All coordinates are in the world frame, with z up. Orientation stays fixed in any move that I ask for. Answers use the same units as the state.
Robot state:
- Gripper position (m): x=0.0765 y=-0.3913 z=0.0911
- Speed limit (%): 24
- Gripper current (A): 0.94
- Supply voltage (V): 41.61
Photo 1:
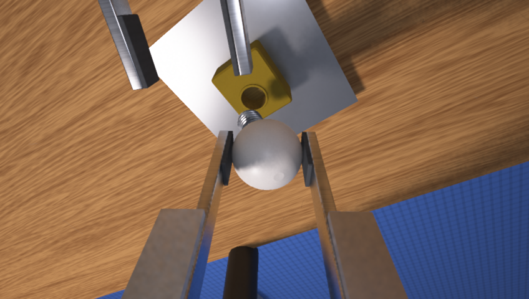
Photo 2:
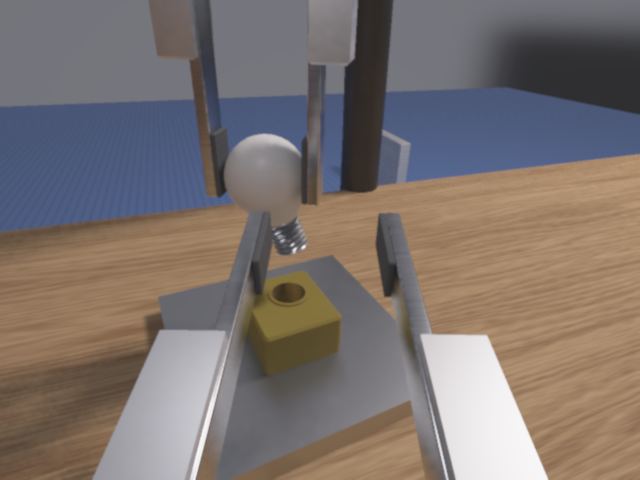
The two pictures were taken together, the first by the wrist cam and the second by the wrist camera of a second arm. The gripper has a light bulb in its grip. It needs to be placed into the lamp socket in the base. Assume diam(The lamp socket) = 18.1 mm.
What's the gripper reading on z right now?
0.0911 m
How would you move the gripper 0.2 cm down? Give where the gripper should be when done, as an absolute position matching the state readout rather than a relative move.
x=0.0765 y=-0.3913 z=0.0891
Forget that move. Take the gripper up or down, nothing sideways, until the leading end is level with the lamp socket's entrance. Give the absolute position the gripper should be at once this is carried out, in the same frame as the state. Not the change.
x=0.0765 y=-0.3913 z=0.0658
